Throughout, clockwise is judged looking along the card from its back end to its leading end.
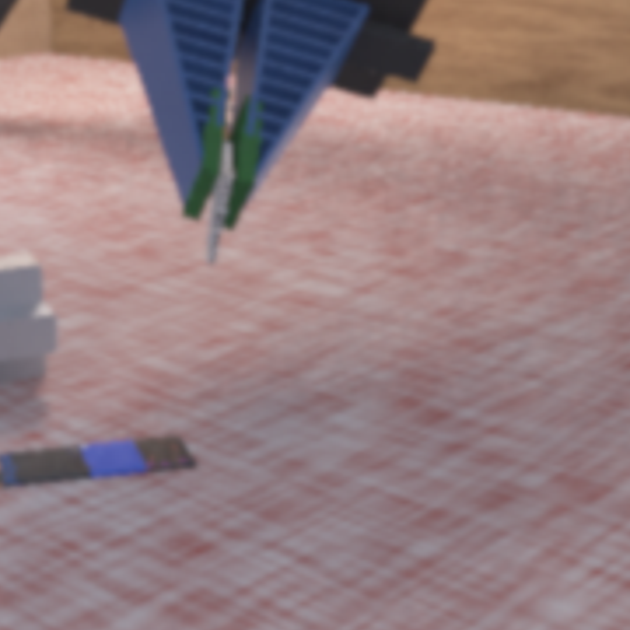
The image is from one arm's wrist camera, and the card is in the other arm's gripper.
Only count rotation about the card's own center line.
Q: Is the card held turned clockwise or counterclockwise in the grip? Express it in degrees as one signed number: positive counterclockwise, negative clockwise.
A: -9
